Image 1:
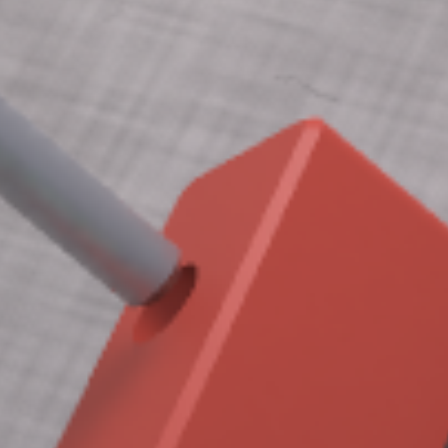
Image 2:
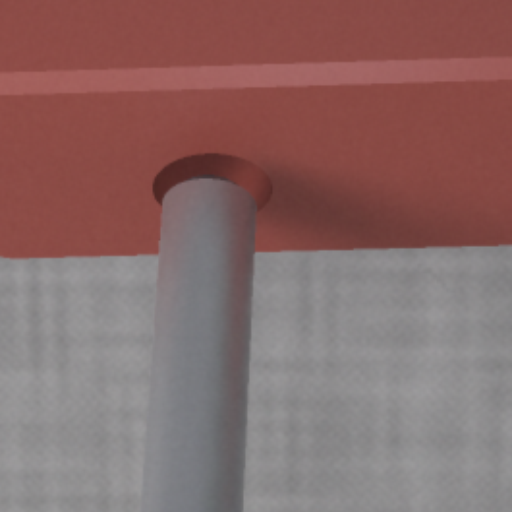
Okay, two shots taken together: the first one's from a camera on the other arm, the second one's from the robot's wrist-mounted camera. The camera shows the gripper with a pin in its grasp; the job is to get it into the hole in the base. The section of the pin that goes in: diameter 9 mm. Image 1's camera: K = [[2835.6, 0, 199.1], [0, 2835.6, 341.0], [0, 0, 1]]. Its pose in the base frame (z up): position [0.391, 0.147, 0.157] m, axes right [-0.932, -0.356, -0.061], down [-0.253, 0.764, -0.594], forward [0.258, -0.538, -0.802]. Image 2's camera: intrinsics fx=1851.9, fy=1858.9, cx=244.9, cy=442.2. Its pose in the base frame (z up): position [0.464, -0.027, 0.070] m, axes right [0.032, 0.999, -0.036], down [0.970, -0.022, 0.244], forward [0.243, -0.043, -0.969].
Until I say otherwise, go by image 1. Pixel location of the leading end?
(163, 285)
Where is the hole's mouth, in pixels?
(165, 303)
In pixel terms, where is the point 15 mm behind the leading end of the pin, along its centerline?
(70, 206)
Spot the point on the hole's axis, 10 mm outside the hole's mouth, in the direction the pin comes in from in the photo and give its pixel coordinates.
(102, 254)
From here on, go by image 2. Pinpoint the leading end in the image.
(210, 192)
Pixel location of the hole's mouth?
(212, 189)
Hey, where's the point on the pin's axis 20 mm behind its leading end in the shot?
(199, 374)
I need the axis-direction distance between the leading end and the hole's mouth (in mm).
2.3
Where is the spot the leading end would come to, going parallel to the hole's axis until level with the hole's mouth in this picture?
(210, 172)
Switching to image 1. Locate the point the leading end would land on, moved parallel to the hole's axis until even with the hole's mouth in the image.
(178, 297)
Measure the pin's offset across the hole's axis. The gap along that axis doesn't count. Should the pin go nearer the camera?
No
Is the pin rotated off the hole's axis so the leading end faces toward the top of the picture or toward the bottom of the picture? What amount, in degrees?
2 degrees down
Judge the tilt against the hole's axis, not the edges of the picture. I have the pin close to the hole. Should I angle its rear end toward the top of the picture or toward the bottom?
Bottom
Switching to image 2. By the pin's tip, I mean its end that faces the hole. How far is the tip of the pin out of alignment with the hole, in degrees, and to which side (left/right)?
2 degrees, right
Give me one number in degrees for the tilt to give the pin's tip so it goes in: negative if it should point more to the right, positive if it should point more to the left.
+2°
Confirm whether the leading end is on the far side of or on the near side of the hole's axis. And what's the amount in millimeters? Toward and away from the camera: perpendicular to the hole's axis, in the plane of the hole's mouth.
2.7 mm to the near side
